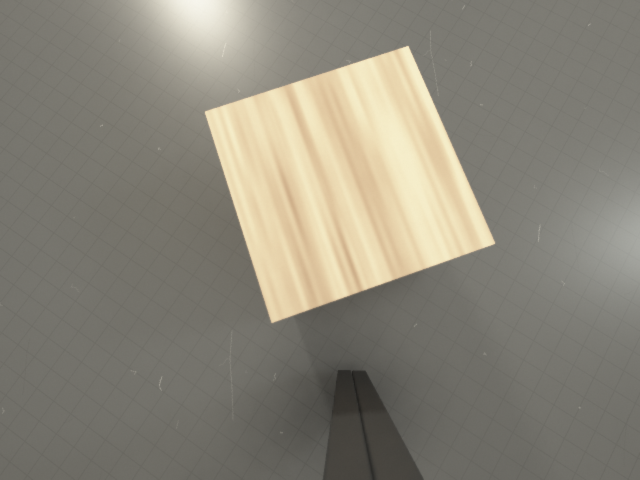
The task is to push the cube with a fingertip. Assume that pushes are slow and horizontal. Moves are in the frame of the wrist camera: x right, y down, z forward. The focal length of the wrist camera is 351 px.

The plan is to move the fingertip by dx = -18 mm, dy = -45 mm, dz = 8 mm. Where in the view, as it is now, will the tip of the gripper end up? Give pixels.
(302, 260)

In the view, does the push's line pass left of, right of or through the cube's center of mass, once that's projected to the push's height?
Left of it

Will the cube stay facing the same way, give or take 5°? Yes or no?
No
